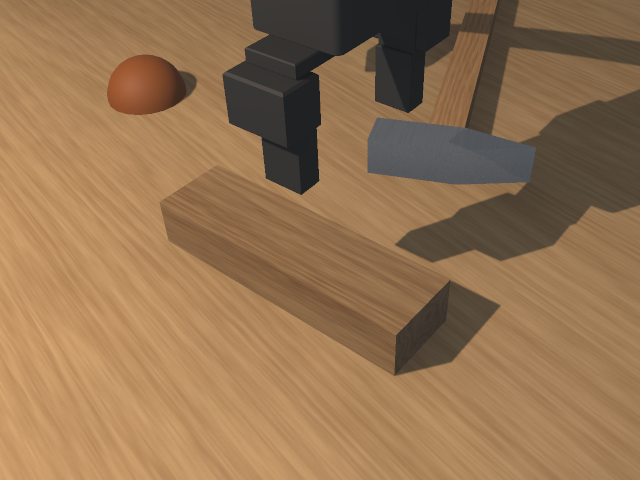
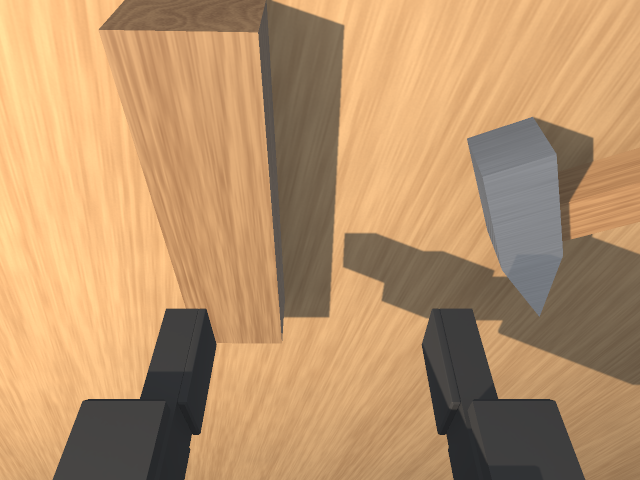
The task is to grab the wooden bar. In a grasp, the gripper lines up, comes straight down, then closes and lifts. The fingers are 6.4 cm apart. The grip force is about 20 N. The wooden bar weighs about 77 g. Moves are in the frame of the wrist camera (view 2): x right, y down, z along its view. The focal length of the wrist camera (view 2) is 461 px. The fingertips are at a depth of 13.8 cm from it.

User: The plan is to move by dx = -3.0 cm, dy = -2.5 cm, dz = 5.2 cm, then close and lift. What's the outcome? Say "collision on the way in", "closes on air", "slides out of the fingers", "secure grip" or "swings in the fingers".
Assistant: secure grip

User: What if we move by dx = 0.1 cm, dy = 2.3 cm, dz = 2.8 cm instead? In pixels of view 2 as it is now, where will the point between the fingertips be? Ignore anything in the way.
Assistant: [321, 375]

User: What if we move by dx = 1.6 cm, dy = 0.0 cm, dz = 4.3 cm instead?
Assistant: [360, 306]

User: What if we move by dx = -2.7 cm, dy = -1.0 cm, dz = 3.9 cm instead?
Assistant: [249, 282]

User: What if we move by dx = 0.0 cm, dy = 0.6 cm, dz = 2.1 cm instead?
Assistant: [319, 333]

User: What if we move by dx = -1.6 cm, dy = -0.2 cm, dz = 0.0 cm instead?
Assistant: [266, 319]

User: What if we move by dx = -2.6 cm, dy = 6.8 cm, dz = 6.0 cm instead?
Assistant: [259, 457]

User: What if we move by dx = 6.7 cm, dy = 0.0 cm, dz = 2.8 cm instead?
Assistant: [506, 311]

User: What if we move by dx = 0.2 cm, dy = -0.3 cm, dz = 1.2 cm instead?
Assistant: [326, 310]
